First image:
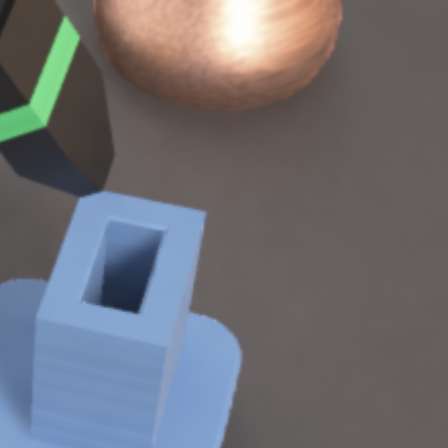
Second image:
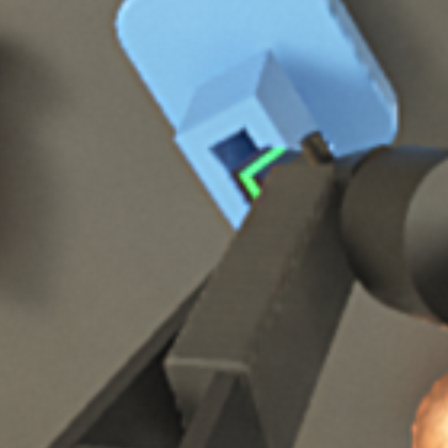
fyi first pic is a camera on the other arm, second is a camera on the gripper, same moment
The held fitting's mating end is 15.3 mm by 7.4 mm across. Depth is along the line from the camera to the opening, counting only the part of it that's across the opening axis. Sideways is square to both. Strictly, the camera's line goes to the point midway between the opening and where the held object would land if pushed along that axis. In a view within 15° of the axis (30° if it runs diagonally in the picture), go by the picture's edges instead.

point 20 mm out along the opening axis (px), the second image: (237, 224)
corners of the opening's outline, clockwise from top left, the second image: (210, 147), (245, 128), (291, 198), (255, 216)
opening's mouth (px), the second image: (250, 173)
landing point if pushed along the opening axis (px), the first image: (90, 270)
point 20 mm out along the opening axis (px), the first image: (136, 146)

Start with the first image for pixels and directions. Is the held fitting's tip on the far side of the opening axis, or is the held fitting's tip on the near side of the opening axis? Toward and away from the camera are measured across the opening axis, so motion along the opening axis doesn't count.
near side
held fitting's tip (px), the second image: (251, 193)

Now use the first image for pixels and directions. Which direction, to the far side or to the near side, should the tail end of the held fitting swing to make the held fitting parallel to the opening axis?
near side
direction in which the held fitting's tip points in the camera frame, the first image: [0.55, 0.58, 0.60]
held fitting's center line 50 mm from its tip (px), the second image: (393, 226)

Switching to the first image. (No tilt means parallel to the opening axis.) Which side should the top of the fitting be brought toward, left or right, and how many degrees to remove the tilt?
Right, 34°

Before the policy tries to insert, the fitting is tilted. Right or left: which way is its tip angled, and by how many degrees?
Right, 34 degrees
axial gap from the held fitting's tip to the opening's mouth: 16.4 mm
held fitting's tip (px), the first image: (98, 176)
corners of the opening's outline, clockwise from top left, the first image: (109, 217), (164, 228), (138, 312), (80, 299)
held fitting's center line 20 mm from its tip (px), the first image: (9, 51)
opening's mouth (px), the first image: (123, 263)
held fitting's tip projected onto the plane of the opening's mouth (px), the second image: (261, 152)

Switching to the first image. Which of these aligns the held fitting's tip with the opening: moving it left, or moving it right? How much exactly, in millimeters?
right, 4.3 mm

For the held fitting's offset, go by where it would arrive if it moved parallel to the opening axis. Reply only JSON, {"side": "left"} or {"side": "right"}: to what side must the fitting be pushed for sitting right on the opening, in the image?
{"side": "right"}

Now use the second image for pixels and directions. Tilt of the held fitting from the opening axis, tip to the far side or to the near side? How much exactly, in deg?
far side, 27°

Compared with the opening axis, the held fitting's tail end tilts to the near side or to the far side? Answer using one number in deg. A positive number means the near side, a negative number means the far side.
27
